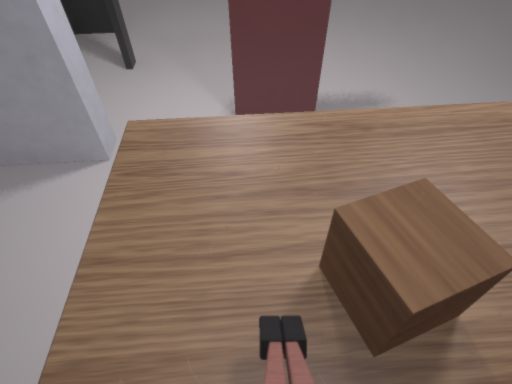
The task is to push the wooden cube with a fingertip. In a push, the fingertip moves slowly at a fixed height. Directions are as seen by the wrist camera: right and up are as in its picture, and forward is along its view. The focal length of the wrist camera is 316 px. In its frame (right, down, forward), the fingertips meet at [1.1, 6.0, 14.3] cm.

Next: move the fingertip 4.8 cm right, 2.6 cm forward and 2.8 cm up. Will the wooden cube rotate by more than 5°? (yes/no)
yes

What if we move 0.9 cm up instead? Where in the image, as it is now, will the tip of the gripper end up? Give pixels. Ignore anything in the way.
[280, 304]

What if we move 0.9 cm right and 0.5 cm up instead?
[300, 314]
